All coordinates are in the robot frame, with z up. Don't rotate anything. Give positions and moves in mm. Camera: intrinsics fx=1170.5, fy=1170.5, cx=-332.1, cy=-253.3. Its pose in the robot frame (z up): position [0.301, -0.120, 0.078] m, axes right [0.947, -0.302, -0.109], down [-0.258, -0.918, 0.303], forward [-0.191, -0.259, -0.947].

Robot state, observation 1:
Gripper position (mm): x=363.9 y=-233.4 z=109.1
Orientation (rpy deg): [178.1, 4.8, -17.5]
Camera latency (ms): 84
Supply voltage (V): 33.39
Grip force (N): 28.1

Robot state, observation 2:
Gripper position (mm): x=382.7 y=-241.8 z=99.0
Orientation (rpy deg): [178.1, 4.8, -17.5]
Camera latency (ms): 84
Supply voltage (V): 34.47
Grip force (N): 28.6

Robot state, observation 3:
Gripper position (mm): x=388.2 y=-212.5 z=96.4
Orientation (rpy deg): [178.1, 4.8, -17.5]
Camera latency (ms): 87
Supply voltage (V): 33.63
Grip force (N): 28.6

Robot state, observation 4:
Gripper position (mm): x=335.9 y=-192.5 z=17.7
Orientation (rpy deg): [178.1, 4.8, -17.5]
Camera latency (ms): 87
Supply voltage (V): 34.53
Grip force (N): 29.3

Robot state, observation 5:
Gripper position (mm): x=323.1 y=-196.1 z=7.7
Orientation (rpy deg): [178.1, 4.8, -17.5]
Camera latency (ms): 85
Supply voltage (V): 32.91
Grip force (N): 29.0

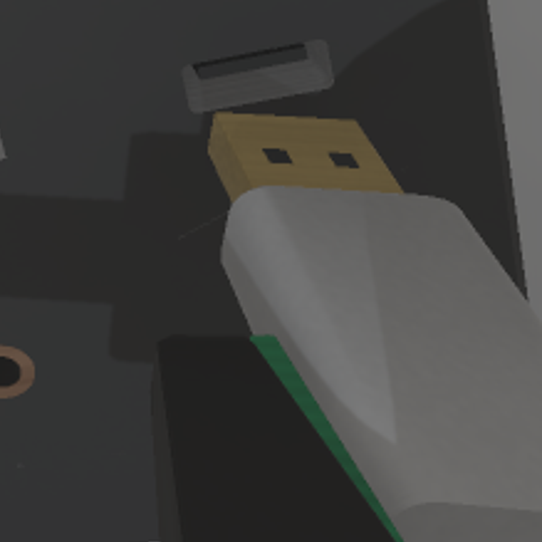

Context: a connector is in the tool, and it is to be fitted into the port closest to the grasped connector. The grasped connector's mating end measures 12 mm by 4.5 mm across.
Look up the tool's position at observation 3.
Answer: x=388.2 y=-212.5 z=96.4
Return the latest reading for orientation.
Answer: [178.1, 4.8, -17.5]
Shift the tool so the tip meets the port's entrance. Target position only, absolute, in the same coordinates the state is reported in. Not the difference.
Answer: x=323.3 y=-193.1 z=3.1
